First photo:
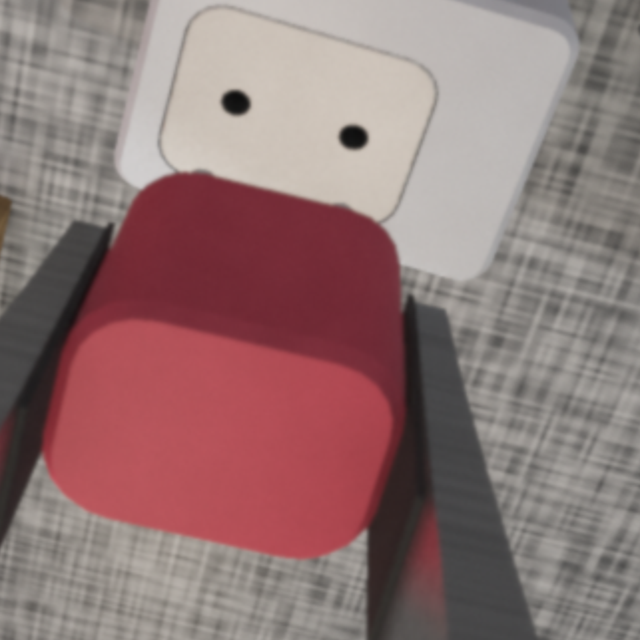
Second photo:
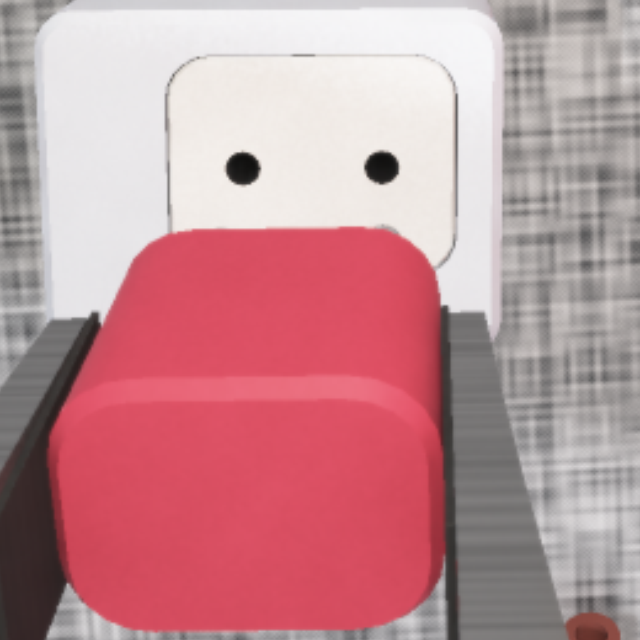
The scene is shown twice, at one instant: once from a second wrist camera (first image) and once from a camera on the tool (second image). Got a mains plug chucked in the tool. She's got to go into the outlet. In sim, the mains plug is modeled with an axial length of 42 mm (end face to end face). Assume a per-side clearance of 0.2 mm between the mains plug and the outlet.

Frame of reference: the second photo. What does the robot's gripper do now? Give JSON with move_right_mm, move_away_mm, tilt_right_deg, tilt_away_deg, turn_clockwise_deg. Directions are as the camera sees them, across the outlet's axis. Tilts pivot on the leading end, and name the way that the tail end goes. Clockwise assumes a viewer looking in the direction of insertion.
{"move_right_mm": -0.5, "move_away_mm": -0.8, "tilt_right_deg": 1, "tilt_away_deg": -7, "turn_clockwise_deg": 1}
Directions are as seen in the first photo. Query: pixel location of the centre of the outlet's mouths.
(294, 120)
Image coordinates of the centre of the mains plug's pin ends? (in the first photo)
(271, 198)
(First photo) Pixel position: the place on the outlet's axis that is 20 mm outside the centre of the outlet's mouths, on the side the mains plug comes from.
(272, 200)
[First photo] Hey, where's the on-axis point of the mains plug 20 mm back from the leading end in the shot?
(251, 292)
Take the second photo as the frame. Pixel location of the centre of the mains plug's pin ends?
(303, 240)
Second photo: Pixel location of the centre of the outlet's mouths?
(312, 168)
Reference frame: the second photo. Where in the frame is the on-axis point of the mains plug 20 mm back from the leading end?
(281, 347)
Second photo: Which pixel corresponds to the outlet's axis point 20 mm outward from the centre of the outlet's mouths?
(300, 230)
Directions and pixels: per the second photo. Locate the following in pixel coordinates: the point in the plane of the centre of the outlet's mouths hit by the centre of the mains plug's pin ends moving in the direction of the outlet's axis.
(315, 174)
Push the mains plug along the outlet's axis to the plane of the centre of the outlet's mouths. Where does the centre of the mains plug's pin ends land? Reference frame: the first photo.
(294, 114)
